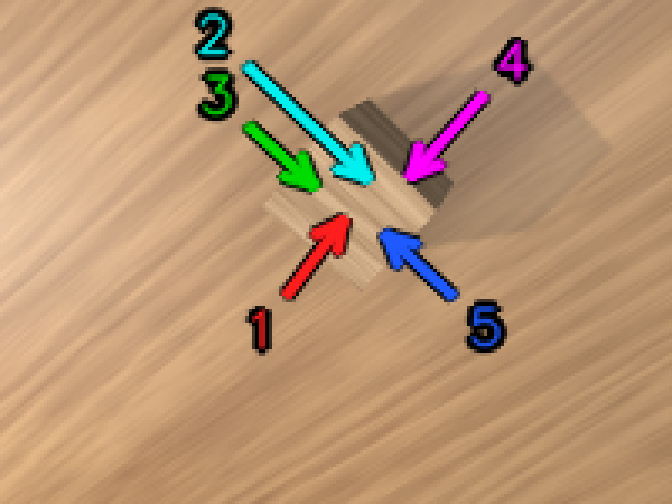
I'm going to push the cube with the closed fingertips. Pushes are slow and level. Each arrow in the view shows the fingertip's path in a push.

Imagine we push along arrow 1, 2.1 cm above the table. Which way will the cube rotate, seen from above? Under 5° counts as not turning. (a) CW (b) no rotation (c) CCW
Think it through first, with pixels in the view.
The push goes from (287, 293) to (343, 221).
In the view, it goes mostly up.
The center of mass is at (365, 193). Projected to the push's height, it's at (361, 197).
The push's line passes through the center of mass.
Pushing up, through the center of mass, slides it with almost no turn.
Answer: b
